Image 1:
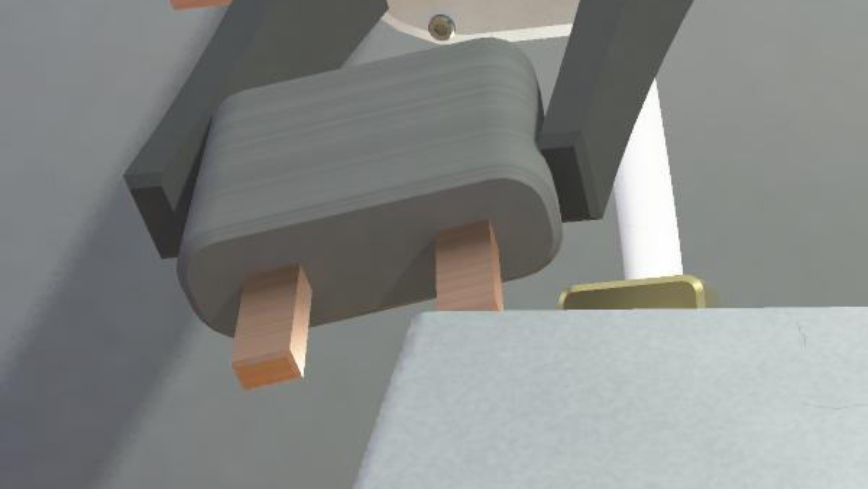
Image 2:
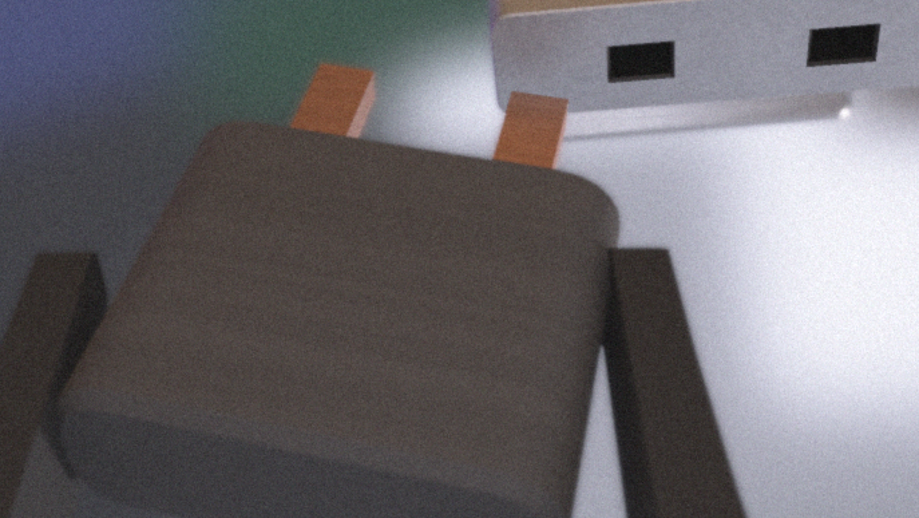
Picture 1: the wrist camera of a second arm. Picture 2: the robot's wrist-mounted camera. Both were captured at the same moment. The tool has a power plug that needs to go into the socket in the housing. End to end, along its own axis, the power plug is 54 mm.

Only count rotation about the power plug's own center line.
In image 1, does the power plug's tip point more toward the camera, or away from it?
Toward
